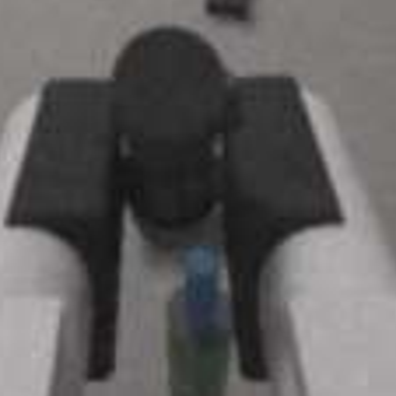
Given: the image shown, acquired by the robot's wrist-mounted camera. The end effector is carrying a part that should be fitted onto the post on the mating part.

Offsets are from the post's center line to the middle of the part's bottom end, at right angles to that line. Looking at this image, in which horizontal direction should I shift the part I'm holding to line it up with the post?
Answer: To the right.
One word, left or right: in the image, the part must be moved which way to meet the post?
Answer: right
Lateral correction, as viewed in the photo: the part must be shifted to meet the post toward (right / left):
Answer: Right
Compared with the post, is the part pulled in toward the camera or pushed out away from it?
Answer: Pushed out
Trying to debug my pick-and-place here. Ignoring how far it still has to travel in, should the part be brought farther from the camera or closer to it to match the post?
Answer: Closer
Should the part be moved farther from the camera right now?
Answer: No
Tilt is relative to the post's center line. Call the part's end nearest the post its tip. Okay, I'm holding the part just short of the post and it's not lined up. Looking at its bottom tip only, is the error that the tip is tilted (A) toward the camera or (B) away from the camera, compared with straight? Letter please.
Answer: B
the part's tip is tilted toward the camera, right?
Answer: no
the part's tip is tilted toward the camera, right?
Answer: no
